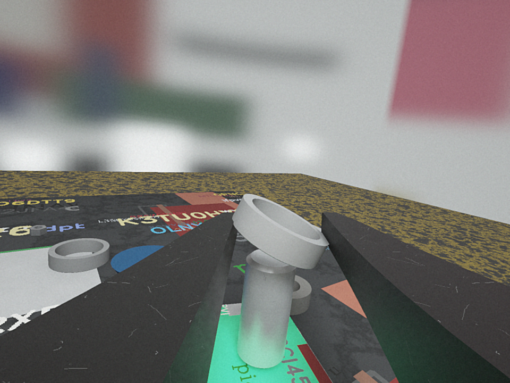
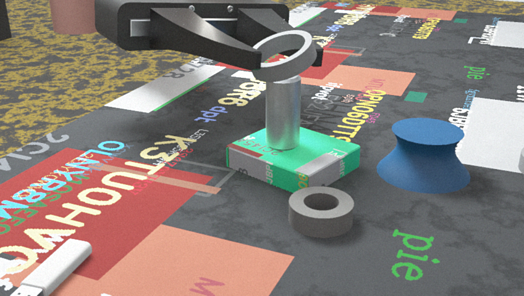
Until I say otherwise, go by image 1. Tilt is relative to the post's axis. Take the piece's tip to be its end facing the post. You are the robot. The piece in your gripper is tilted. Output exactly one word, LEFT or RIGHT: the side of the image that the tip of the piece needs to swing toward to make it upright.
RIGHT

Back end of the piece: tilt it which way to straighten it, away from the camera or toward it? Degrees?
Toward the camera, 2.4°

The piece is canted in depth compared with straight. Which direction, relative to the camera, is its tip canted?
Toward the camera

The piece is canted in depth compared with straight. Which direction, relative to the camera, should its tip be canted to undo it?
Away from the camera
